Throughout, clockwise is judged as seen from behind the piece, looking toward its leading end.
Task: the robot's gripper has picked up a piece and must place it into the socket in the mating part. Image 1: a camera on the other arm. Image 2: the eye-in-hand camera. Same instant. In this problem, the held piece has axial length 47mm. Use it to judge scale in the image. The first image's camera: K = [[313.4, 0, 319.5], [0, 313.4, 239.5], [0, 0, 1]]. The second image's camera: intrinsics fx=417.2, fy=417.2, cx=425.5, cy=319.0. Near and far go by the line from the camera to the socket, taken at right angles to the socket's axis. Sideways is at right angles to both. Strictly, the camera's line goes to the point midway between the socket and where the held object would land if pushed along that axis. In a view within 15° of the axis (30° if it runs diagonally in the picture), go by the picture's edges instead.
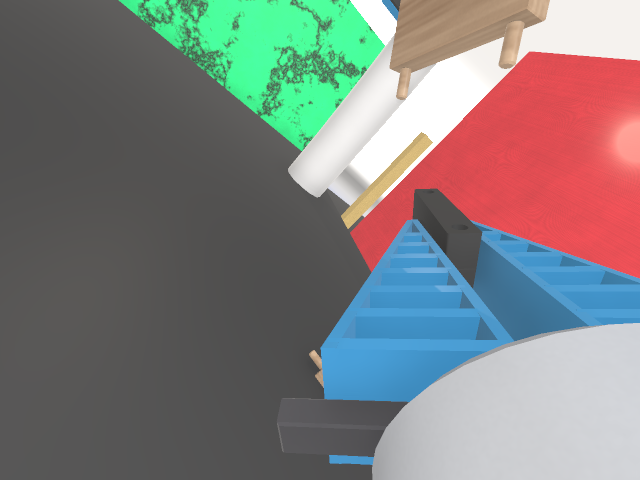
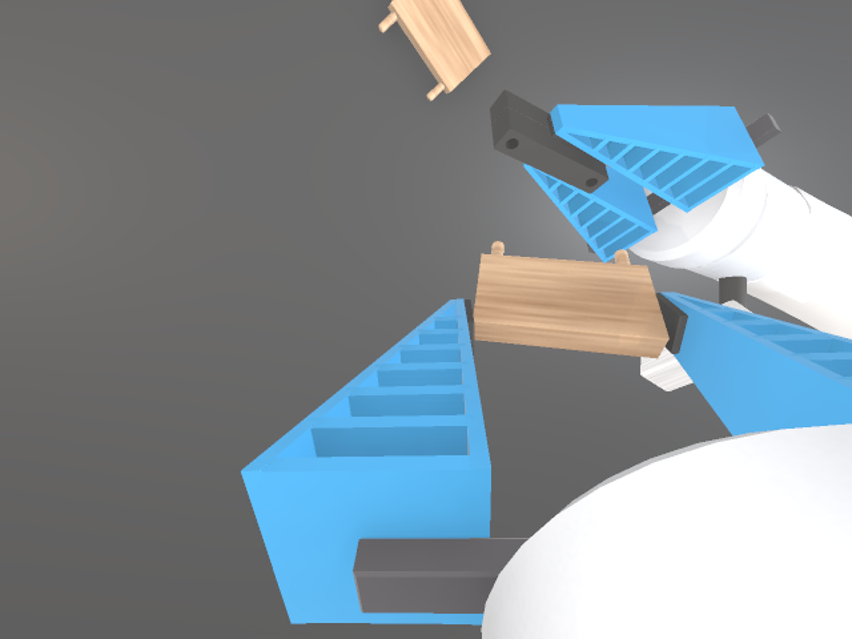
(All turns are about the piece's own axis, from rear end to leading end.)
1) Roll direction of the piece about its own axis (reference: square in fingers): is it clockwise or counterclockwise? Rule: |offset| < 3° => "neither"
neither
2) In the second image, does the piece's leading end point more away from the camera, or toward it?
away
